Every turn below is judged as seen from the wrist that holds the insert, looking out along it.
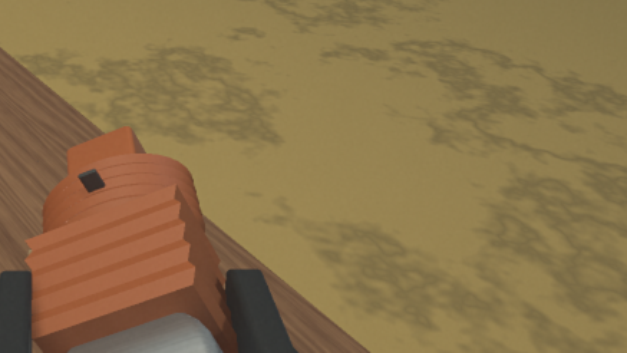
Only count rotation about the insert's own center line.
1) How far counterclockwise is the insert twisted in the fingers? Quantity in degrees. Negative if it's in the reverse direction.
25.9
